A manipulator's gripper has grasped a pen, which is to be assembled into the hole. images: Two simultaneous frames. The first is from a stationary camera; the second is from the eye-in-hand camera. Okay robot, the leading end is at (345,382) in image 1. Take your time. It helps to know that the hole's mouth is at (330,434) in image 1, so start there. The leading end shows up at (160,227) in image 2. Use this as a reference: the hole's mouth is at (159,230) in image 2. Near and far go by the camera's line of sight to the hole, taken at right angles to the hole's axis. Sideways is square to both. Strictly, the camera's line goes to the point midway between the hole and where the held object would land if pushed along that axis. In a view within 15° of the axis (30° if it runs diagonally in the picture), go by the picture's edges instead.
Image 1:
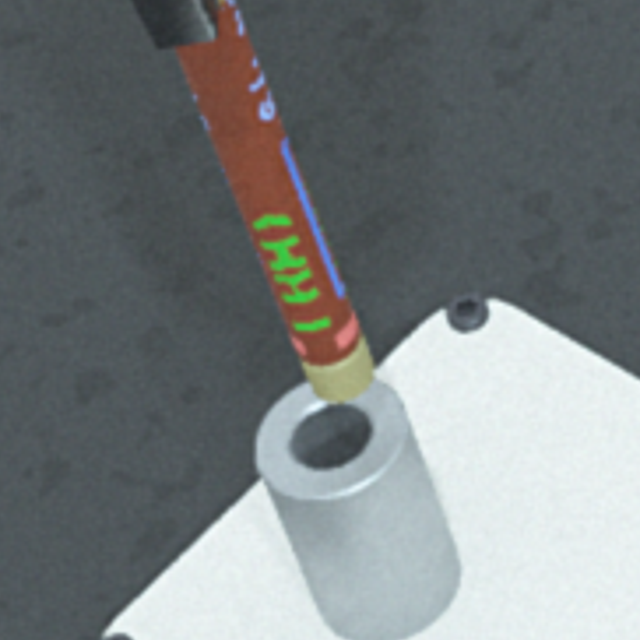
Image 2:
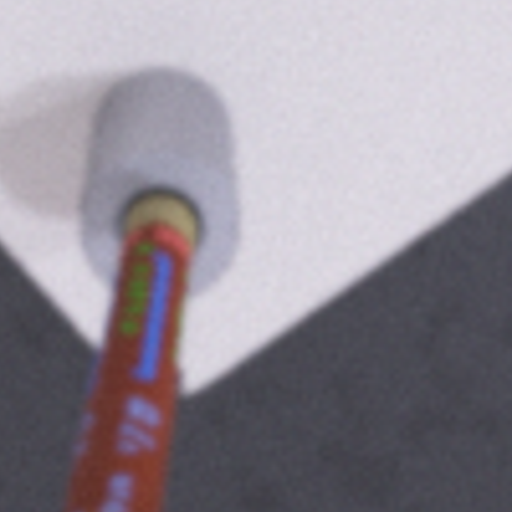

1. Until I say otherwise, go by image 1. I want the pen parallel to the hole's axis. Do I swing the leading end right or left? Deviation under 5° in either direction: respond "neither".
neither
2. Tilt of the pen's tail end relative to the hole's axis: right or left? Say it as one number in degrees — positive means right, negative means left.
0
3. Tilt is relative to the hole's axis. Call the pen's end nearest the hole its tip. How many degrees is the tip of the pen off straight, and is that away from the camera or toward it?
3°, toward the camera
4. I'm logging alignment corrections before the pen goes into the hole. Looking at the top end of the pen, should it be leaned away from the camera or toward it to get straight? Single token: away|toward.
toward
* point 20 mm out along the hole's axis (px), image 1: (295,346)
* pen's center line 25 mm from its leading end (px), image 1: (297,261)
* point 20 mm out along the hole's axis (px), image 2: (157,292)
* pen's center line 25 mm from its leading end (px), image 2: (146,314)
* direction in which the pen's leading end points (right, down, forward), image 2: [0.08, -0.58, 0.81]
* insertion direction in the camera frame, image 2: [0.02, -0.57, 0.82]
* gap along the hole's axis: 10.3 mm
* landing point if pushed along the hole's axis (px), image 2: (161,197)
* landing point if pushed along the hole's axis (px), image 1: (362,427)
